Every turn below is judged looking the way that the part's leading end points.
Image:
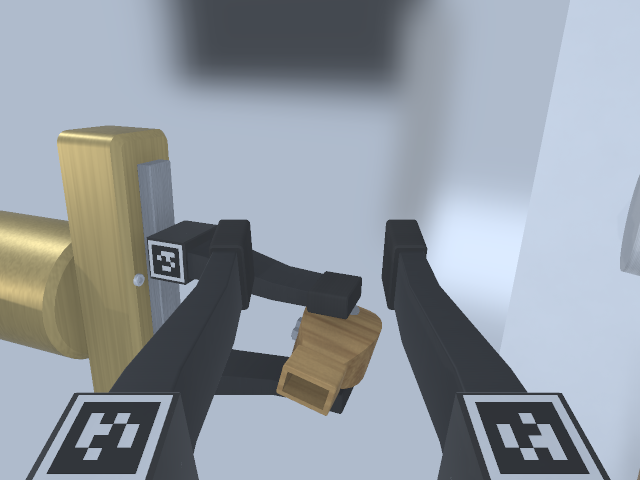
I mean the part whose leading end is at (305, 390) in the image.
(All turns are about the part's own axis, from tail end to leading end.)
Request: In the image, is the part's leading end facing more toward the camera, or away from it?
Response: toward

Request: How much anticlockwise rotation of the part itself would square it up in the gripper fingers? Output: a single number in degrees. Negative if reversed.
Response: -14

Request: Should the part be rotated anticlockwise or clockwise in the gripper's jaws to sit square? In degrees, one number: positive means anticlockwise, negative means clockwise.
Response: -14
